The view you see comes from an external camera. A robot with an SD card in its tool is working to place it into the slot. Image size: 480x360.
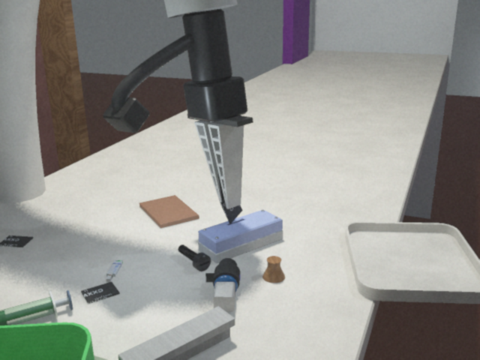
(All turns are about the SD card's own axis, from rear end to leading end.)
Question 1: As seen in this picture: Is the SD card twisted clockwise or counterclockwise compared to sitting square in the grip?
Counterclockwise
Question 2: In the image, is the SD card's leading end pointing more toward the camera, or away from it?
Away
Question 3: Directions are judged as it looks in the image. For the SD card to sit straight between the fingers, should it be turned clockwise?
Yes
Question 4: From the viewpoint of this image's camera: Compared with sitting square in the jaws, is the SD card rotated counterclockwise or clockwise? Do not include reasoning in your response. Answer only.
Counterclockwise
